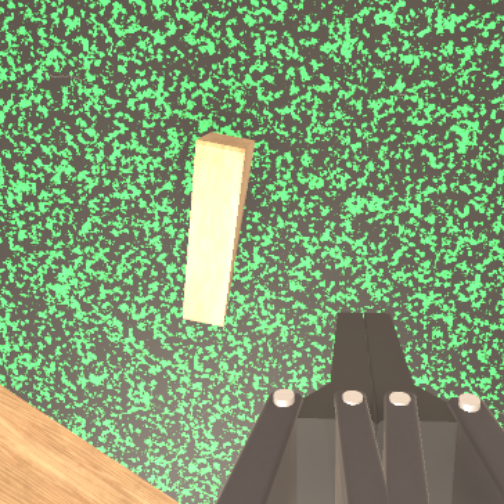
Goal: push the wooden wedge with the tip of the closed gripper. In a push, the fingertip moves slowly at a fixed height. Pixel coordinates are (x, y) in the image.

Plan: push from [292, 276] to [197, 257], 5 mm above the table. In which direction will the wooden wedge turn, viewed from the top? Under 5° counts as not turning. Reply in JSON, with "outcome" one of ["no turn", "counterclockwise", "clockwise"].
{"outcome": "clockwise"}
